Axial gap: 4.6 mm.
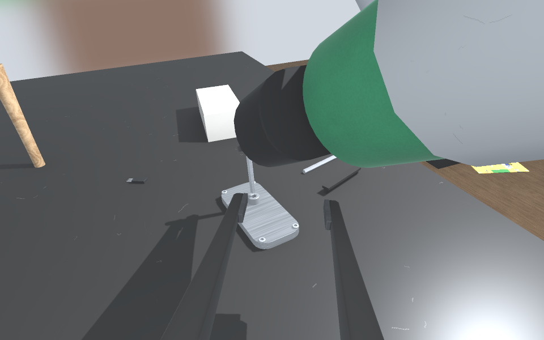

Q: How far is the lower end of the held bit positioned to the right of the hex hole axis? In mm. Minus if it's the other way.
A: 0.0
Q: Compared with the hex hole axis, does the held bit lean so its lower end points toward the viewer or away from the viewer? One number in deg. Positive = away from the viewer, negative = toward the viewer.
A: 0
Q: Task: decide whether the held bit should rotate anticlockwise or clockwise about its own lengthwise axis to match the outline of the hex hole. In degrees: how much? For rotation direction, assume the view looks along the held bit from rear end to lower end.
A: Can't tell exactly from this view: probably between 69 degrees clockwise and 8 degrees anticlockwise. A closer look or another angle would help.
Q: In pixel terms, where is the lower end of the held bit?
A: (253, 191)
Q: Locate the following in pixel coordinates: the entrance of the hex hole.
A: (253, 195)
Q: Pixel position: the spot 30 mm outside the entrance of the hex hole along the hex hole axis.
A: (250, 170)
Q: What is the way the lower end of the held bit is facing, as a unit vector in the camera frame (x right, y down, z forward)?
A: [0.07, 0.86, 0.50]
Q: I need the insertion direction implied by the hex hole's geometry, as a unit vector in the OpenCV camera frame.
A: [0.06, 0.86, 0.50]
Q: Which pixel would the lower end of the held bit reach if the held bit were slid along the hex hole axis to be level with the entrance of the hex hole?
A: (253, 195)
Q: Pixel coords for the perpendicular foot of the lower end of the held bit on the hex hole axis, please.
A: (253, 192)
